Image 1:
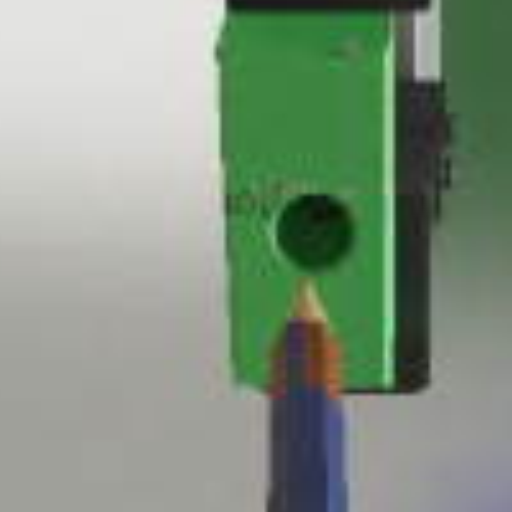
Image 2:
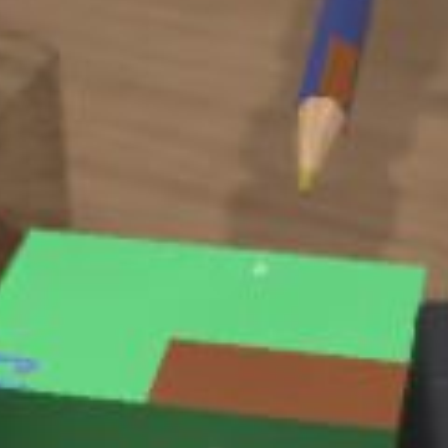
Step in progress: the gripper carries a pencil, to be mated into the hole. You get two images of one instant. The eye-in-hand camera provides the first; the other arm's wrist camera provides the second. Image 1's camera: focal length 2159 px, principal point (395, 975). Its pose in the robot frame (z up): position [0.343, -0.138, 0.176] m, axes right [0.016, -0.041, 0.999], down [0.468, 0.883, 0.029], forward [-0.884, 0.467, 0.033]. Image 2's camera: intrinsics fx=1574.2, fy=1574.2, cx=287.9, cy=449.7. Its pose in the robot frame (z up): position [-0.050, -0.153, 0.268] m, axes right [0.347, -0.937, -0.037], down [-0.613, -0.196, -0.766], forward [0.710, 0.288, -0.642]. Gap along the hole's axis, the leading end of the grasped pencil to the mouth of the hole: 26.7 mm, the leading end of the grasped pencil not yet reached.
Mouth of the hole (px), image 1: (313, 234)
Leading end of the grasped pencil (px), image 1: (305, 281)
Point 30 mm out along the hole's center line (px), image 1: (300, 334)
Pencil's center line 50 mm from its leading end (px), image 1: (307, 503)
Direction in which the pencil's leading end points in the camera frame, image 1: [-0.03, -0.65, 0.76]
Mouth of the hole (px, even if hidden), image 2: (220, 318)
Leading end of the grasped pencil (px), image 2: (302, 192)
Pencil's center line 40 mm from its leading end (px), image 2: (340, 34)
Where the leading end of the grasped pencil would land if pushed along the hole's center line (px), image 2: (263, 318)
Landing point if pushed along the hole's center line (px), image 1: (317, 195)
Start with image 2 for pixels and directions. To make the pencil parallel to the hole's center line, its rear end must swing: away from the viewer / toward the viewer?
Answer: Away
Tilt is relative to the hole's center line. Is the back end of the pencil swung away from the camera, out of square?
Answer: No
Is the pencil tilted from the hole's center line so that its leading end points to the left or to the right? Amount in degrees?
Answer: Right, 2 deg
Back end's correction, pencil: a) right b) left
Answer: a
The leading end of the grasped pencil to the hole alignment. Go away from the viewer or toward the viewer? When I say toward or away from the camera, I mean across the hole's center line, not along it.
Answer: Away
